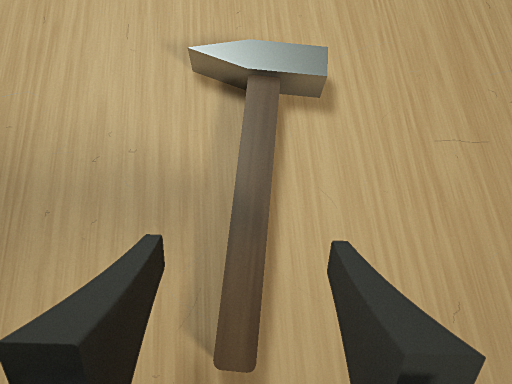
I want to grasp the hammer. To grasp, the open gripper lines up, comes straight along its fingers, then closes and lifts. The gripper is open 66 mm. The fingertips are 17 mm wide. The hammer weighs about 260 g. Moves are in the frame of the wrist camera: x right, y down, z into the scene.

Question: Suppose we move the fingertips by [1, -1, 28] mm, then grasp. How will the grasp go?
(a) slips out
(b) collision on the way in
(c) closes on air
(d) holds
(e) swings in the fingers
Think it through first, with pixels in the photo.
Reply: Open fingertips: [180, 238] and [318, 243]
Their height above the table: 23 mm
Way in: clear.
Between the pads: nothing. They close 2 mm short of it.
Answer: c

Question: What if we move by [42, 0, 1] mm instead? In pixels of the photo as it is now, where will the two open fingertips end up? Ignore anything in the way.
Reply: [268, 250] and [432, 255]

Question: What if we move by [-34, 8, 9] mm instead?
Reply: [89, 267] and [245, 272]

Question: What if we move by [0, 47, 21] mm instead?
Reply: [176, 346] and [319, 350]

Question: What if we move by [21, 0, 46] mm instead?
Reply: [225, 236] and [349, 240]

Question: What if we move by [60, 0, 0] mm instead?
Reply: [316, 251] and [479, 256]

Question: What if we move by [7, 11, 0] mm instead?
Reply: [180, 279] and [346, 285]

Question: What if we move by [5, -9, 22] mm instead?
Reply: [187, 222] and [329, 227]
